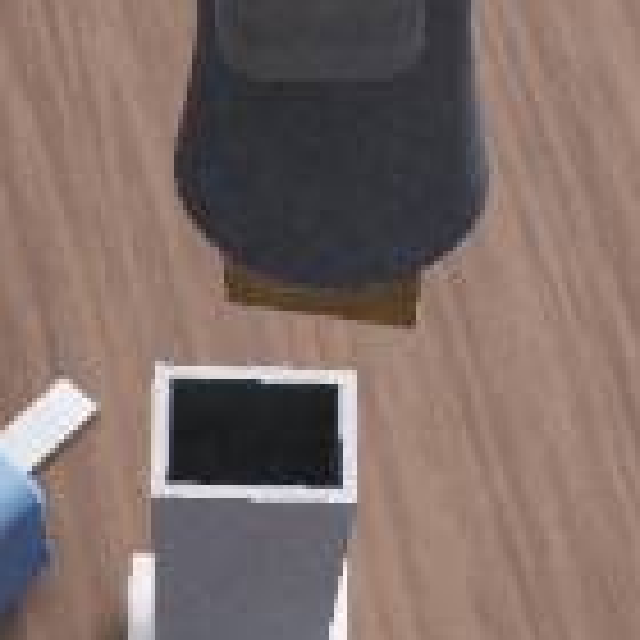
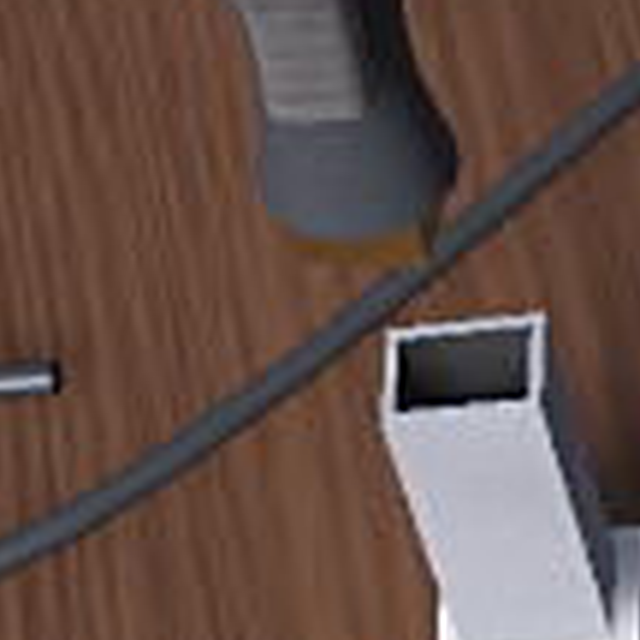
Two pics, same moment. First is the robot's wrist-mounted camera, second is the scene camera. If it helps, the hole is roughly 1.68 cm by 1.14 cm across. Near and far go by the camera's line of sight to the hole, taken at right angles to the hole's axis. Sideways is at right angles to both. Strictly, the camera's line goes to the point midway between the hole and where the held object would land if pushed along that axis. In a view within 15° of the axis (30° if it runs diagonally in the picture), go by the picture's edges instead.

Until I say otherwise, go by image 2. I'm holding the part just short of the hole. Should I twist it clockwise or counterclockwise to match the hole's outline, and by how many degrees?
Counterclockwise, 9 degrees.
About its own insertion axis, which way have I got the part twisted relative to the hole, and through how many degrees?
Clockwise, through 9 degrees.
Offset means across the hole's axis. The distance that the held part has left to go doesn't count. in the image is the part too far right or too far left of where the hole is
too far left
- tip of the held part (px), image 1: (330, 266)
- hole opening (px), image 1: (254, 432)
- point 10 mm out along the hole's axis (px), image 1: (258, 381)
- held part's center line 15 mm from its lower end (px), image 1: (332, 152)
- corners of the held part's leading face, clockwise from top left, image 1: (252, 205), (427, 230), (410, 328), (231, 303)
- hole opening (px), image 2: (463, 368)
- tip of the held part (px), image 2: (374, 234)
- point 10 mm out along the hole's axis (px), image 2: (447, 320)
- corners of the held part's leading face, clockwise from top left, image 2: (322, 197), (443, 206), (425, 270), (304, 262)
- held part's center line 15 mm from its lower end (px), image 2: (356, 158)
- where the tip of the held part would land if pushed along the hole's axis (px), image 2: (421, 374)
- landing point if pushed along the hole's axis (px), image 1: (308, 431)
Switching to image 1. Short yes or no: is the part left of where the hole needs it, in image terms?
No
